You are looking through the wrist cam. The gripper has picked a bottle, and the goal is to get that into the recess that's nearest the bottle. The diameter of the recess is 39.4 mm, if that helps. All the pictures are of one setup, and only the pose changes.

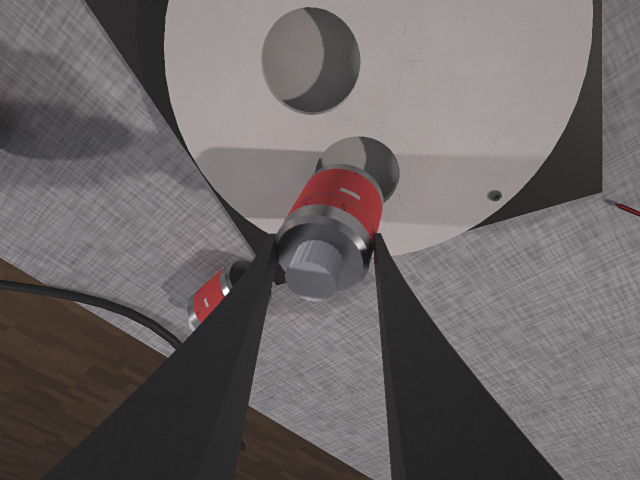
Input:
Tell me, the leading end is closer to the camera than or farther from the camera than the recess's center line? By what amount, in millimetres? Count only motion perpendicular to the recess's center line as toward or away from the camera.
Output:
Farther, 6 mm
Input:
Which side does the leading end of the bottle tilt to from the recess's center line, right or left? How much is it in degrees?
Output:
Right, 11.5°
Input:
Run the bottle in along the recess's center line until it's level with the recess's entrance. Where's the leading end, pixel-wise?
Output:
(344, 188)
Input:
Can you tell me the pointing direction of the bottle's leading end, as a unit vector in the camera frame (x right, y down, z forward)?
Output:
[0.25, -0.58, 0.78]

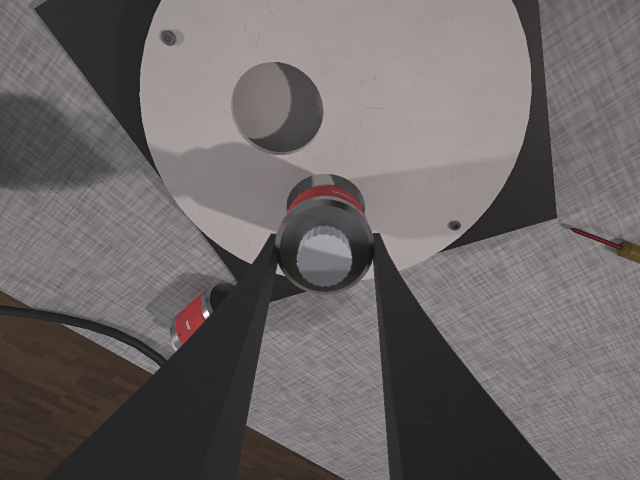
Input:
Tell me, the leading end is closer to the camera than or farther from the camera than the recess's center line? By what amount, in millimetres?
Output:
0 mm
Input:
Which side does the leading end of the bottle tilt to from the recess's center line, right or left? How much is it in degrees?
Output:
Left, 0.1°
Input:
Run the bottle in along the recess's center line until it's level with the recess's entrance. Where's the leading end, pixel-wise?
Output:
(325, 210)
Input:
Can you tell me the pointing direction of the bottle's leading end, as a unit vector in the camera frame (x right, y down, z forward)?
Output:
[0.02, -0.25, 0.97]

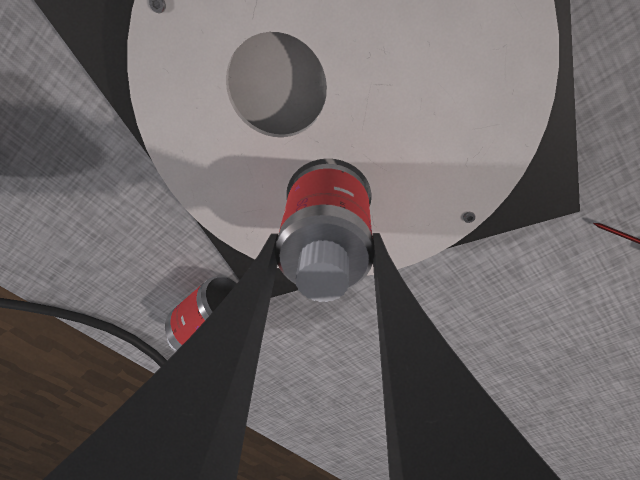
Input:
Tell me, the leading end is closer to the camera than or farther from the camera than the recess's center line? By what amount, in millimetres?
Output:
0 mm
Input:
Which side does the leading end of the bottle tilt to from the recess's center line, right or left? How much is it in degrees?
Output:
0.0°
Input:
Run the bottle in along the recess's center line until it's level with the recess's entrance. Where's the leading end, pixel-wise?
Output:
(328, 198)
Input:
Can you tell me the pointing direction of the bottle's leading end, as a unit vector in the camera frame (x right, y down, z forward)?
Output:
[0.06, -0.58, 0.81]

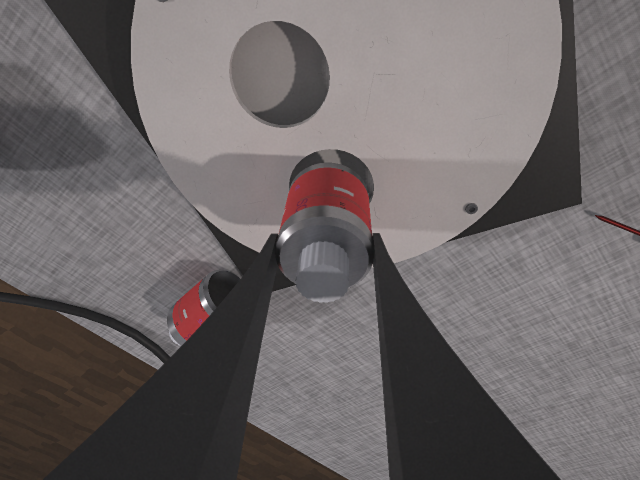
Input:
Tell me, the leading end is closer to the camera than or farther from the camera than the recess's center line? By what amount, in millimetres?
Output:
Farther, 2 mm
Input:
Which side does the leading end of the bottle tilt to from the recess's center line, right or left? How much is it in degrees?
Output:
Left, 0.1°
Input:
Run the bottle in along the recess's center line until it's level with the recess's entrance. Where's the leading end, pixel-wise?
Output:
(328, 193)
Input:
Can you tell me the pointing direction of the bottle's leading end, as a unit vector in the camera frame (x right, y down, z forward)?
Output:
[0.06, -0.60, 0.80]

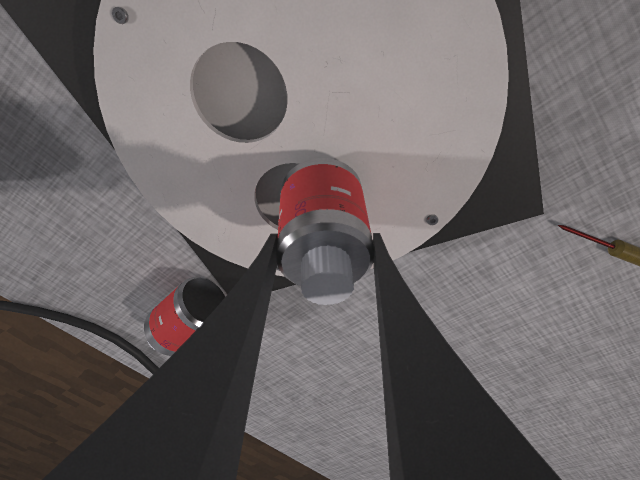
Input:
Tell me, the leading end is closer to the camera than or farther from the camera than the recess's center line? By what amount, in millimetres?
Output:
Closer, 10 mm
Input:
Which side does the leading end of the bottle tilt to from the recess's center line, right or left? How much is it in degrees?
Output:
Left, 6.4°
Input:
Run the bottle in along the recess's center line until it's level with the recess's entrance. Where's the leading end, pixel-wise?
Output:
(321, 187)
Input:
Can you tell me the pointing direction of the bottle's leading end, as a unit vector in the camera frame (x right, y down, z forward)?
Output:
[-0.03, -0.68, 0.73]

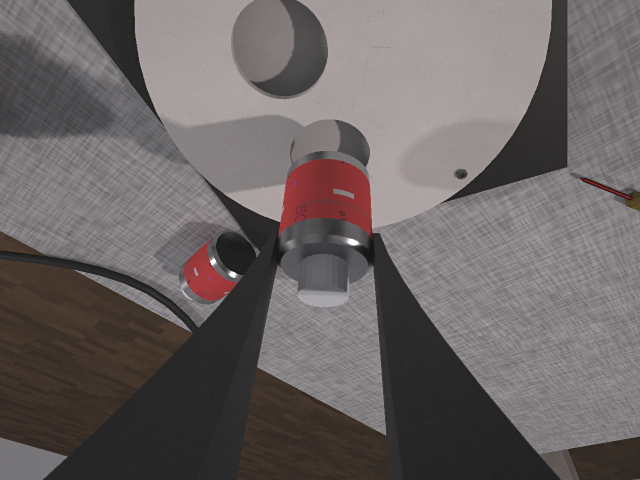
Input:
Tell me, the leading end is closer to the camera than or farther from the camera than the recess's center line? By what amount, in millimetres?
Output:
Closer, 3 mm
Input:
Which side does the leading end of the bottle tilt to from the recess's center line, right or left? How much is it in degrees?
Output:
Left, 0.7°
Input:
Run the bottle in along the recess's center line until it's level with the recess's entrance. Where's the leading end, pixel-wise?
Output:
(329, 152)
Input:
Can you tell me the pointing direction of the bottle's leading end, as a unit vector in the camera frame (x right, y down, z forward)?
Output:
[0.04, -0.81, 0.58]
